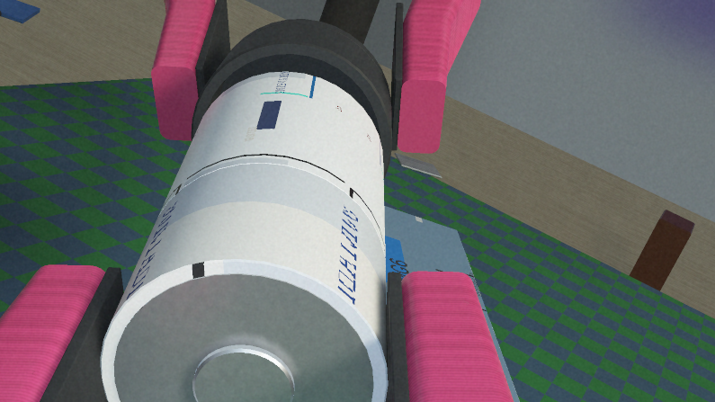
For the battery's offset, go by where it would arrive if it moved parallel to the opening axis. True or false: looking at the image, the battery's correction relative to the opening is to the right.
False
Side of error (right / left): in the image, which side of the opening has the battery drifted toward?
Right
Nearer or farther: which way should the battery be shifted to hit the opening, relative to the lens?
Farther
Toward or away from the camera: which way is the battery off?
Toward the camera
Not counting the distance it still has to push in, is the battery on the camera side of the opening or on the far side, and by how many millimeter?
On the camera side, 3.3 mm.
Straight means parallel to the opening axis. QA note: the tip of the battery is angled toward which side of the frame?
Left
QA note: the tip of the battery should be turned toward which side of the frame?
Right
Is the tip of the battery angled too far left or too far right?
Too far left
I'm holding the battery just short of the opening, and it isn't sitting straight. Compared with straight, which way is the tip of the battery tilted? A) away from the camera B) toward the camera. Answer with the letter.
B
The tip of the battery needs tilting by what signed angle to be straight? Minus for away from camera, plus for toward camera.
-5°
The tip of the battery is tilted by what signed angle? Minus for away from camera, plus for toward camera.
+5°
